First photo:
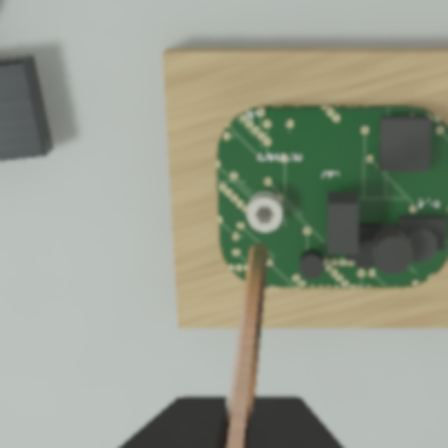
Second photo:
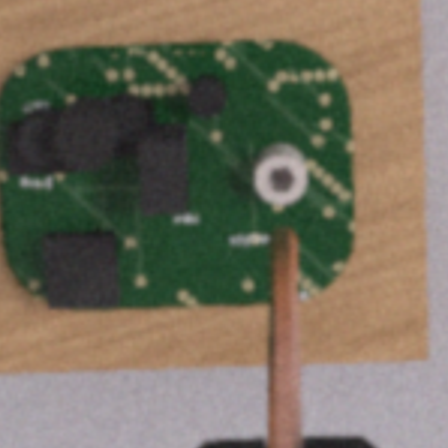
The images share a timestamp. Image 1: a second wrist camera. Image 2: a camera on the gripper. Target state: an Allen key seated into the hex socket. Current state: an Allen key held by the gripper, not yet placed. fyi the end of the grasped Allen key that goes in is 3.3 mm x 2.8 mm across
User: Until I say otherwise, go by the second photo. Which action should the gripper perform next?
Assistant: It's lined up and straight, so slide it straight in.
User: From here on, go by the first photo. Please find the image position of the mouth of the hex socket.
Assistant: x=264, y=214
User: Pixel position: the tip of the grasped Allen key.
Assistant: x=259, y=250
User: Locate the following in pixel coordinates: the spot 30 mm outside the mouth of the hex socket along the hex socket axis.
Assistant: x=258, y=267
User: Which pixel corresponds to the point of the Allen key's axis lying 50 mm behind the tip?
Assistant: x=245, y=373
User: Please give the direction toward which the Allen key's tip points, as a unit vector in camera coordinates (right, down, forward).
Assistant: [0.00, -0.44, 0.90]
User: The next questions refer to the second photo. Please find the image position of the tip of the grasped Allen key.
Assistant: x=283, y=237
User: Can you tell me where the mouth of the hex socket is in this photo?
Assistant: x=280, y=180
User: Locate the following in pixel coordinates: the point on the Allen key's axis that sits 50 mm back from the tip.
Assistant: x=284, y=410
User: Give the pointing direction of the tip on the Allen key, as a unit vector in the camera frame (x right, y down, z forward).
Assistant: [0.04, -0.26, 0.96]
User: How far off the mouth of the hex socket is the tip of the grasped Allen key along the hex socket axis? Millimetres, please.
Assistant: 22 mm
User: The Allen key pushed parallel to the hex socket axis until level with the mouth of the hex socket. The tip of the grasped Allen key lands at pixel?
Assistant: x=282, y=180
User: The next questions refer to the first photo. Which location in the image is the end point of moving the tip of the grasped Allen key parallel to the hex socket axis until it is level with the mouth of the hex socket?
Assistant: x=263, y=214
